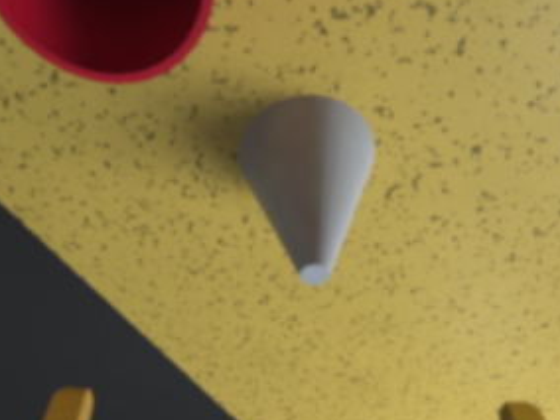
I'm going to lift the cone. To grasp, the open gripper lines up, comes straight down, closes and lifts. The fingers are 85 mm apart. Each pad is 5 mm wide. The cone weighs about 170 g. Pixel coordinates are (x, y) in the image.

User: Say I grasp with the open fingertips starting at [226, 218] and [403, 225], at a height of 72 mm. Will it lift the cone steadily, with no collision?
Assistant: No
